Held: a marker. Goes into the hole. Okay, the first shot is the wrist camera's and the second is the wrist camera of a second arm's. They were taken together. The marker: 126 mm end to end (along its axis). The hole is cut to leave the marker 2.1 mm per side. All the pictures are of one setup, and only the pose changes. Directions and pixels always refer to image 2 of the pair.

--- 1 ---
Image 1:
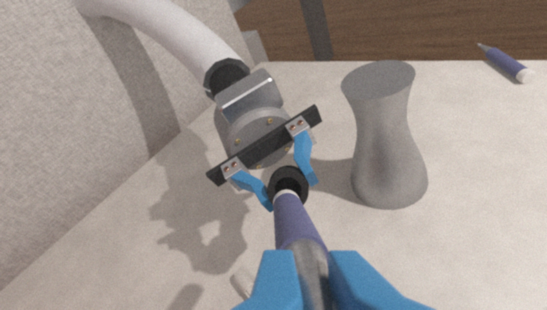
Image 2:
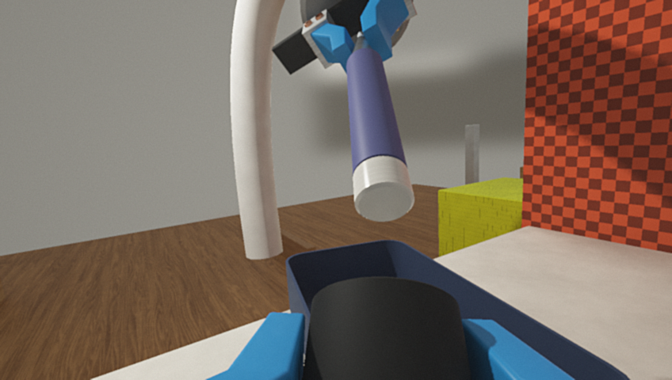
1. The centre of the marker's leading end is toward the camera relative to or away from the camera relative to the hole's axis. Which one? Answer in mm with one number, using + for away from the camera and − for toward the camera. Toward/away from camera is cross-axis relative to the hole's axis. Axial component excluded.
2

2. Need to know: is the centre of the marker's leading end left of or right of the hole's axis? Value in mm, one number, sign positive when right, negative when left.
1

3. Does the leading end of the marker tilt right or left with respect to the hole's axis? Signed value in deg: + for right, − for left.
5

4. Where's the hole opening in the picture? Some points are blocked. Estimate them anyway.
(383,308)

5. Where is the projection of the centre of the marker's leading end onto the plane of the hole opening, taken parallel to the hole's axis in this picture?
(387,311)

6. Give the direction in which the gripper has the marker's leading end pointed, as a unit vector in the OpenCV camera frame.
[0.01, 0.73, -0.69]

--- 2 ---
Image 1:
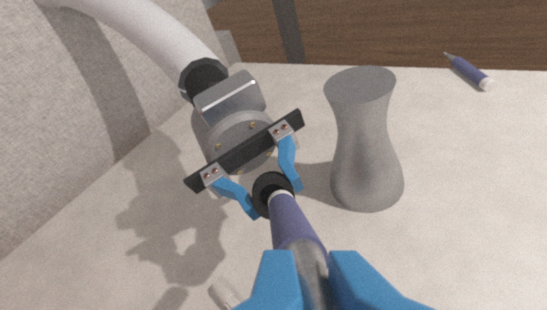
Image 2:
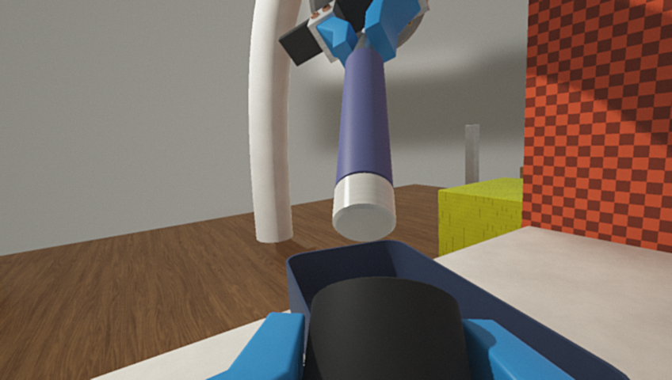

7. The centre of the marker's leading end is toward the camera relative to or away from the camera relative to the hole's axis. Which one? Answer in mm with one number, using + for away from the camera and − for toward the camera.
1

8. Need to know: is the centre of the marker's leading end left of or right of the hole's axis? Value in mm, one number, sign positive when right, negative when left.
-5

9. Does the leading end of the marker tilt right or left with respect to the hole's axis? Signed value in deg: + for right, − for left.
1

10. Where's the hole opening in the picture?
(383,308)

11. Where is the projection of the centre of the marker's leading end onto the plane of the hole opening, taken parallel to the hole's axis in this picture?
(361,308)

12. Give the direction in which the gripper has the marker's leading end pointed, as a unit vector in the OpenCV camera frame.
[-0.06, 0.75, -0.66]

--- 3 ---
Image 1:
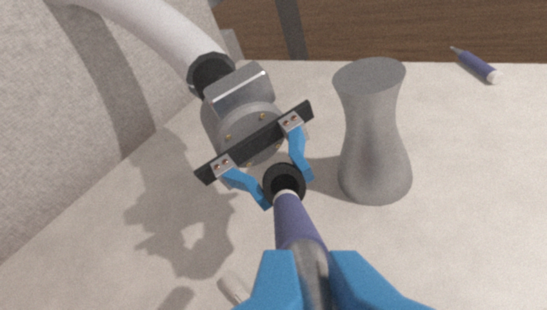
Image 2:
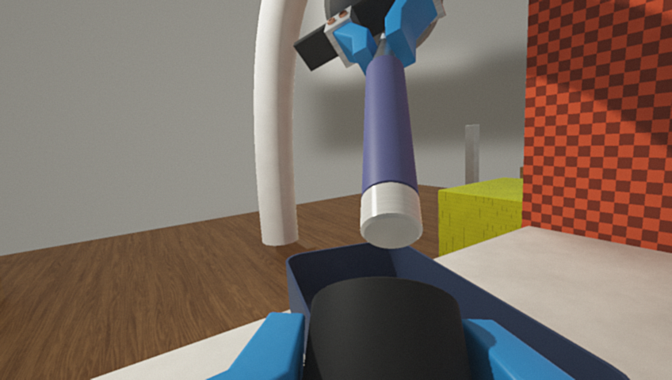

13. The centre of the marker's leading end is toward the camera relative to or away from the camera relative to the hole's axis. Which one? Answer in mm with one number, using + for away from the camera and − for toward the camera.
5

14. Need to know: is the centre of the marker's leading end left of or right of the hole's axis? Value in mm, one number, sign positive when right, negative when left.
2

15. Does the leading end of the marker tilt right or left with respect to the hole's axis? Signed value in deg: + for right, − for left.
0

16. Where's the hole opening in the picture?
(383,308)

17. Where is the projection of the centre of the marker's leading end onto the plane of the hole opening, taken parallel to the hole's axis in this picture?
(394,317)

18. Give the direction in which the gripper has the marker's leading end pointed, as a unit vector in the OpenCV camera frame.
[-0.08, 0.75, -0.65]
